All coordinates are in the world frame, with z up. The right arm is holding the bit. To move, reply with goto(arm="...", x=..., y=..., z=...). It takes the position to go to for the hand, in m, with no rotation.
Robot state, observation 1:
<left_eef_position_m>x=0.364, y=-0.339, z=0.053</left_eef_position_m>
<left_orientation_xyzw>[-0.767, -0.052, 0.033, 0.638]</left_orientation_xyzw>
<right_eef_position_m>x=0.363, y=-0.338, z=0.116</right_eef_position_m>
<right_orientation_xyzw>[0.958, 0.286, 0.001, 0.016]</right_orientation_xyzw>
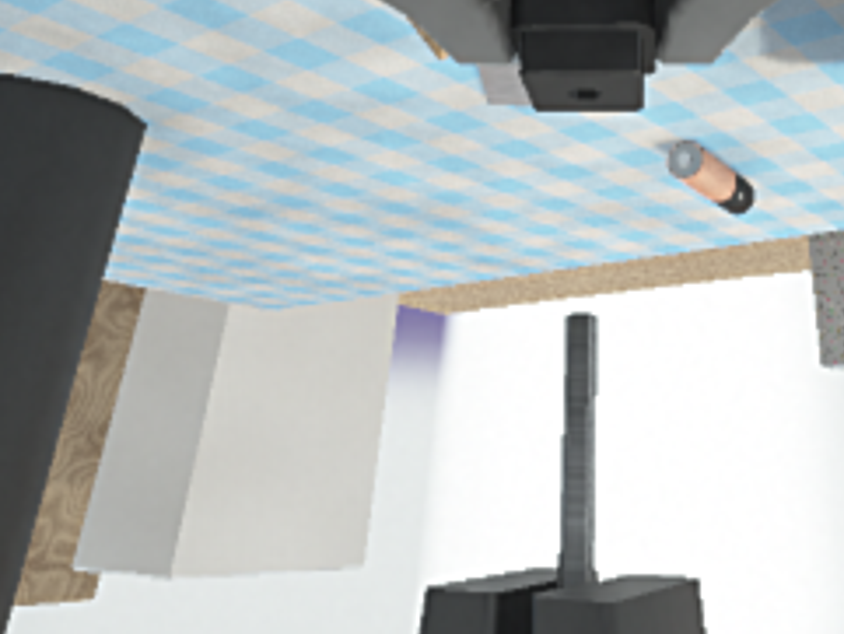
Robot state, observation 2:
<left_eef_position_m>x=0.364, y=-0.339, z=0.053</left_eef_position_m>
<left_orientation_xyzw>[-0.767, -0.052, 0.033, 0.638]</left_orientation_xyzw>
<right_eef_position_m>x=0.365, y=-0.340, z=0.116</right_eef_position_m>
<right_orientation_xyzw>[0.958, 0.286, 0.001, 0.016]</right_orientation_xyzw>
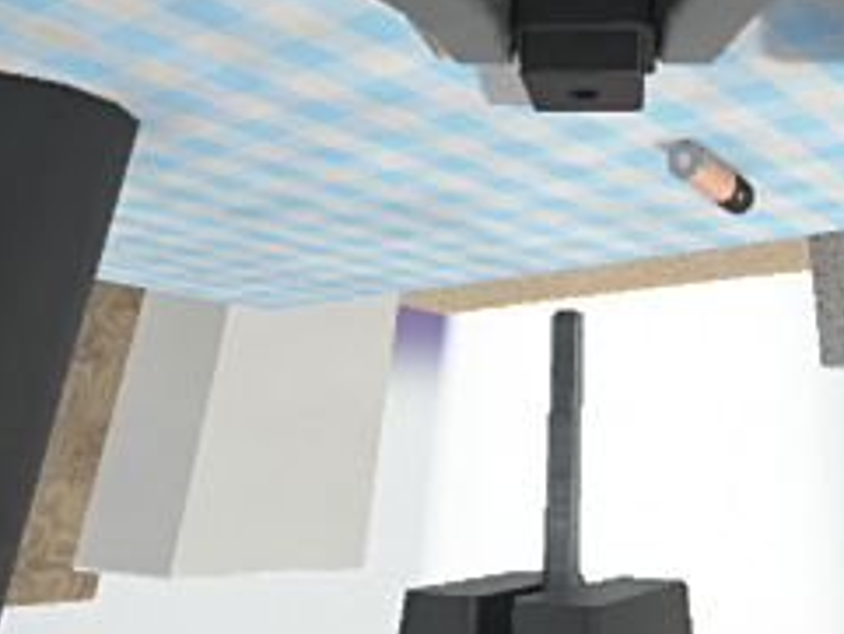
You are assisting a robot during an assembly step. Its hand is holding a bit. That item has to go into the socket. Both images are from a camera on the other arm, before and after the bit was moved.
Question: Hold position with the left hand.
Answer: goto(arm="left", x=0.364, y=-0.339, z=0.053)
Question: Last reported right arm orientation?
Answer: [0.958, 0.286, 0.001, 0.016]
